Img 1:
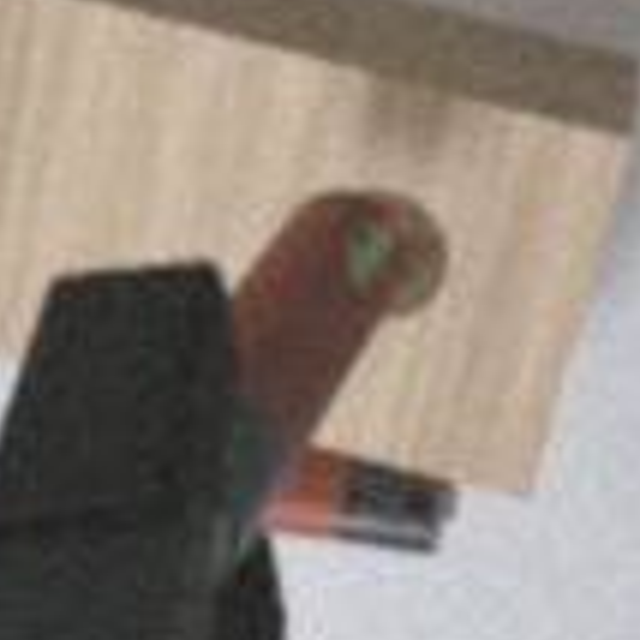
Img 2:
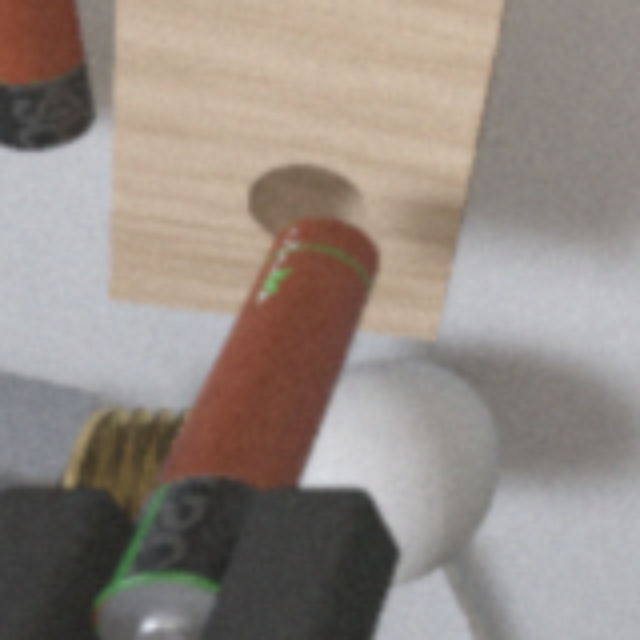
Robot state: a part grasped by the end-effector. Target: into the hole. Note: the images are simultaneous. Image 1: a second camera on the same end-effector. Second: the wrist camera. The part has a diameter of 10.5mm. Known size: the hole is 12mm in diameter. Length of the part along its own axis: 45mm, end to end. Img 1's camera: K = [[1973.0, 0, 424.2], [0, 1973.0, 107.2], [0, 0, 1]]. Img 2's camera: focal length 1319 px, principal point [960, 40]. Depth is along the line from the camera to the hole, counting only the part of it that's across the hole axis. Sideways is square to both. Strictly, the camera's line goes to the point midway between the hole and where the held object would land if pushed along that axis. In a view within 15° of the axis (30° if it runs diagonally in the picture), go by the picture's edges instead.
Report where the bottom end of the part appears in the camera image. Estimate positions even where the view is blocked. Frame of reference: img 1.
[347, 249]

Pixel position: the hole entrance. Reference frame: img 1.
[378, 255]

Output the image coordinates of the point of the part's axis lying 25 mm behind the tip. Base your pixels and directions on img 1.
[251, 389]

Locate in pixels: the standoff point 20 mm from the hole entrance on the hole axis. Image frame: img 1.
[335, 357]

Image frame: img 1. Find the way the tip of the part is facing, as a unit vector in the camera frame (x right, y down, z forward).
[0.22, -0.31, 0.92]

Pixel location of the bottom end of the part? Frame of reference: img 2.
[327, 256]

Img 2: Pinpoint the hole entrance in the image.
[308, 207]

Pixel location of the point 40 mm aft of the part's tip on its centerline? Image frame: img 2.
[188, 581]

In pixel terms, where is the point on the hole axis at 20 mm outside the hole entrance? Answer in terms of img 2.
[254, 345]

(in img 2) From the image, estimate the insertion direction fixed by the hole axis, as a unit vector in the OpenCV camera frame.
[-0.15, -0.56, 0.82]

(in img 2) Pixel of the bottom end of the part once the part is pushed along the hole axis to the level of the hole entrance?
[347, 200]

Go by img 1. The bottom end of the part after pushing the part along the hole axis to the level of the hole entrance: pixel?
[365, 209]

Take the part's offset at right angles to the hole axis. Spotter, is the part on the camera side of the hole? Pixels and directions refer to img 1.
Yes

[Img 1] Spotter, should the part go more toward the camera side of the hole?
No

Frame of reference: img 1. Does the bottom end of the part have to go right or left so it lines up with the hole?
Right

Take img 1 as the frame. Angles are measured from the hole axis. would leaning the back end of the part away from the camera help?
no

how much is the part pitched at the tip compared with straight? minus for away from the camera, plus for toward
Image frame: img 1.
+3°

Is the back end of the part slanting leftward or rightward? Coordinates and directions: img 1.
It slants leftward.

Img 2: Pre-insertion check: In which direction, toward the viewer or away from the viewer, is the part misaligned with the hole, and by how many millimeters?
Toward the viewer, 2 mm

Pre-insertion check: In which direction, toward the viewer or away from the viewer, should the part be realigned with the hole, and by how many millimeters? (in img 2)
Away from the viewer, 2 mm
